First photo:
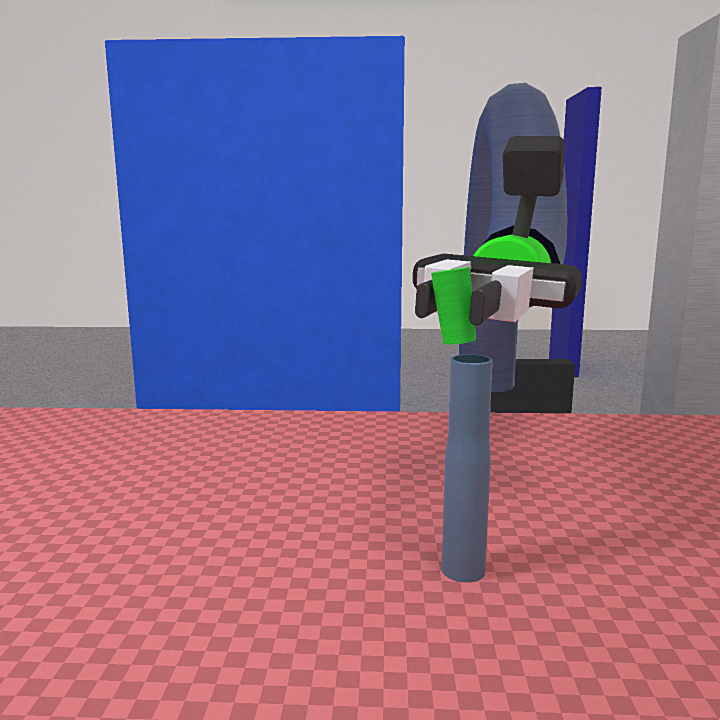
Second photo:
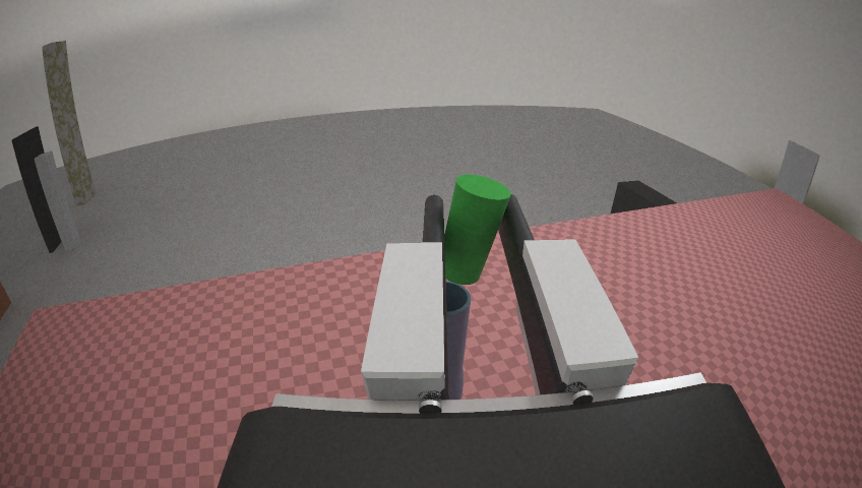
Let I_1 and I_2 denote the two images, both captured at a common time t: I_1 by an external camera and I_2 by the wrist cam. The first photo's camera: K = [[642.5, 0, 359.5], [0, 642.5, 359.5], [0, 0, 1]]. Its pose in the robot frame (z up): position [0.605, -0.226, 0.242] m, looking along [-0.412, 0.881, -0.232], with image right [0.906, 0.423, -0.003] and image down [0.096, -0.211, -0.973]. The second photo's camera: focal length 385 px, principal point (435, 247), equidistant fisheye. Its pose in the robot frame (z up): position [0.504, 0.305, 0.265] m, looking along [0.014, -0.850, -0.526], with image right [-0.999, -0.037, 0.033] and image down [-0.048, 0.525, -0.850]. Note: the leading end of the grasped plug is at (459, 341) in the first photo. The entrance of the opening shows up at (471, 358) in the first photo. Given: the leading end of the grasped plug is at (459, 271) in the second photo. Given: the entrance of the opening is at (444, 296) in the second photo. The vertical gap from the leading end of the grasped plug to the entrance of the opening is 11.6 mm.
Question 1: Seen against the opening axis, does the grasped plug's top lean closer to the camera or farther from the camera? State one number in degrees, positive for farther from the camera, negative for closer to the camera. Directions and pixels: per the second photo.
0
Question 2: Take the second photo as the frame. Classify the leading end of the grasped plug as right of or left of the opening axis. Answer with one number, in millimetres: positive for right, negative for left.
6.4
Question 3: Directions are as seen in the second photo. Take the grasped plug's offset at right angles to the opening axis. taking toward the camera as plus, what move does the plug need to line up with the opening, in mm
+5.4 mm
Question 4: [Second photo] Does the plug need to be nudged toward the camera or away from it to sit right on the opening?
Toward it
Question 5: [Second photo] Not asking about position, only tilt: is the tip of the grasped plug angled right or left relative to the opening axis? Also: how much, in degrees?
10° left
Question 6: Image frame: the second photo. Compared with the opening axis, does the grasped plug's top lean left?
No
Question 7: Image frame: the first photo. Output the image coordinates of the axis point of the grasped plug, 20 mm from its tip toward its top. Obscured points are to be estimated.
(455, 309)
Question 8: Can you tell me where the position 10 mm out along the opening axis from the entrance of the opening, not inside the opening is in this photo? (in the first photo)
(472, 343)
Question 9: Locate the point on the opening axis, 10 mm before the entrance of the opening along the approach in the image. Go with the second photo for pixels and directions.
(445, 279)
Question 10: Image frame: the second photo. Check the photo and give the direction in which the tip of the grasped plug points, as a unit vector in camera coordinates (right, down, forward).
[-0.20, 0.83, 0.53]
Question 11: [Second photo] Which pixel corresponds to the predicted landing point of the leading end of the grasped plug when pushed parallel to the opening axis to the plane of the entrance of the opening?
(457, 290)
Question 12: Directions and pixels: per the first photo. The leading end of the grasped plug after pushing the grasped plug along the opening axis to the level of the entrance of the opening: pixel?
(459, 359)
